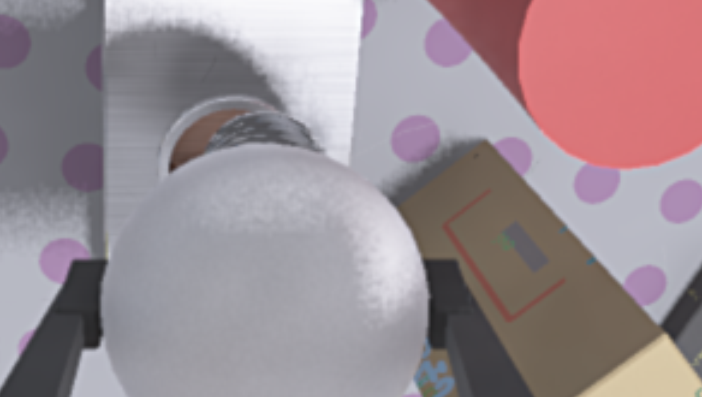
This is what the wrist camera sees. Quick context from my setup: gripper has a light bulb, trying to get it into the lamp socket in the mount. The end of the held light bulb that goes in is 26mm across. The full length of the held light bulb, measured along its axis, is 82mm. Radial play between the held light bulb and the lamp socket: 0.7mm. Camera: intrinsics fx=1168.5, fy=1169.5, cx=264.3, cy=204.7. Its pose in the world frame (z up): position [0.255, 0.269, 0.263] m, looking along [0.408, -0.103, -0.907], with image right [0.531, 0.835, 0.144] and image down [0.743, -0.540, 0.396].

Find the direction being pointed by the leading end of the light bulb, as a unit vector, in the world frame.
[0.07, 0.13, -0.99]

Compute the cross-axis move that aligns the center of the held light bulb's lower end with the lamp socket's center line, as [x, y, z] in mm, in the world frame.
[3.3, -7.6, 0.0]

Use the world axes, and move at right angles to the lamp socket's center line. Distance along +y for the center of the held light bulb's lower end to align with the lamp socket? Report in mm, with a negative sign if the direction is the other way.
-7.6

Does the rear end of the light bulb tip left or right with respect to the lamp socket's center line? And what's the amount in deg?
left, 8 degrees

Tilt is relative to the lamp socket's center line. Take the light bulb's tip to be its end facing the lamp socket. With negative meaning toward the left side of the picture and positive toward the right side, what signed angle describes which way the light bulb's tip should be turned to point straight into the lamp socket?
-8°

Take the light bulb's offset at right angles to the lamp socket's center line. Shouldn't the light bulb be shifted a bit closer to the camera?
No

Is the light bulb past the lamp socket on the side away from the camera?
No

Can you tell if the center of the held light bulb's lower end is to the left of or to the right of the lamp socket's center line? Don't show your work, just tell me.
right

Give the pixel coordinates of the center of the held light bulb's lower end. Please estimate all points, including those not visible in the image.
(264, 168)

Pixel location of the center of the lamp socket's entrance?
(231, 169)

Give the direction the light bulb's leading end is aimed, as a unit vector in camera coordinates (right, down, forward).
[0.00, -0.41, 0.91]

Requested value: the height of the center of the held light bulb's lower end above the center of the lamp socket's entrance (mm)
17.5 mm

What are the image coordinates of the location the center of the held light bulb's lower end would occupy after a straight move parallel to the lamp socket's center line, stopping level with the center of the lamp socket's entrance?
(252, 138)

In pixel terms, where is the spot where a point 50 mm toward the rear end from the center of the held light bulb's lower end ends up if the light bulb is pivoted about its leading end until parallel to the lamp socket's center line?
(309, 282)

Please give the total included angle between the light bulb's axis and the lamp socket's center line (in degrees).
8 degrees
